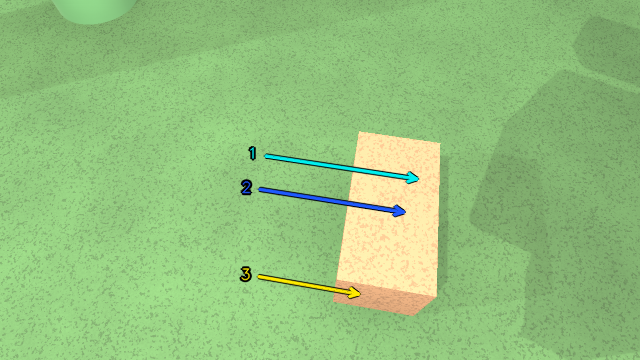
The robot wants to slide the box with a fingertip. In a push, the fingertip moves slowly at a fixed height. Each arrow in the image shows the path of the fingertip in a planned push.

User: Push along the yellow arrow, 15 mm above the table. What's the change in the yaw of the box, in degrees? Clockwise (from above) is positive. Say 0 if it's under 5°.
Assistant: -31

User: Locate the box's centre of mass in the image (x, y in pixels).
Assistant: (386, 223)
